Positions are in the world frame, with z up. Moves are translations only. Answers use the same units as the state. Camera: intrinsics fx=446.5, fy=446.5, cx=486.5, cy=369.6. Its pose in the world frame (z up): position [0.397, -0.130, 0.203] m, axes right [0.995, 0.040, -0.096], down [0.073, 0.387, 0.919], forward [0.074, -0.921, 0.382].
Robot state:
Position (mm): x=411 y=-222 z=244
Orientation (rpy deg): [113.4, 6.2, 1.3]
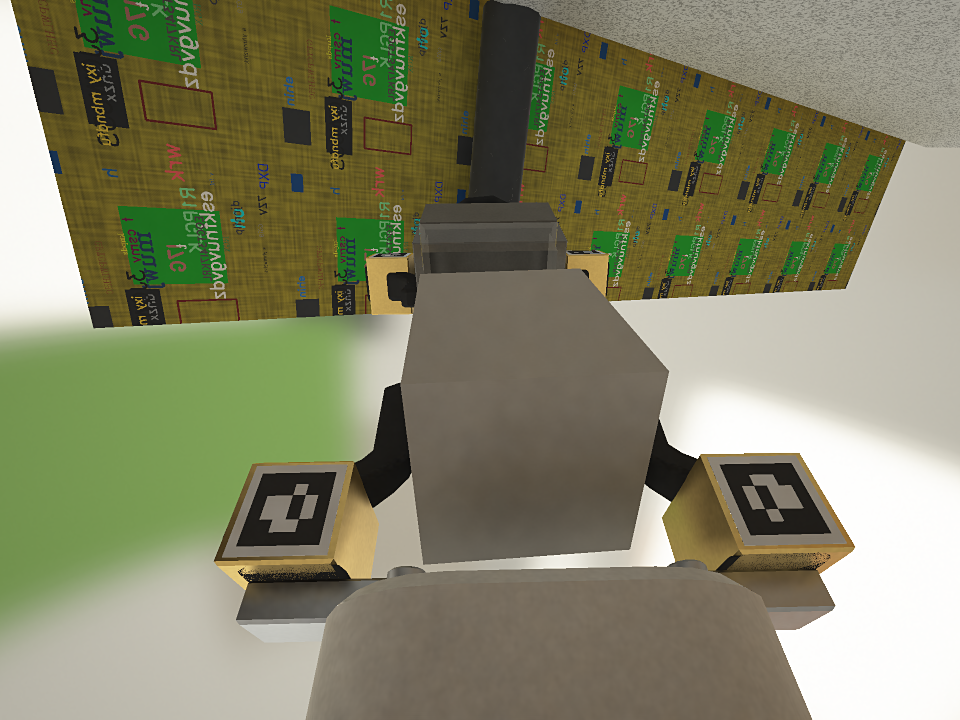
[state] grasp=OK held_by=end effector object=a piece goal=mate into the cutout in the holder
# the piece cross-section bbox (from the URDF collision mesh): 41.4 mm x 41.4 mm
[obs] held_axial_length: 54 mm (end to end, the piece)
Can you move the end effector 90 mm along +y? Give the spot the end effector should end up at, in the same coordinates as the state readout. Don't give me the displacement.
x=411 y=-132 z=244
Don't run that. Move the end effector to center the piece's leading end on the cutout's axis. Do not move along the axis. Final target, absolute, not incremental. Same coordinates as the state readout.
x=409 y=-223 z=249
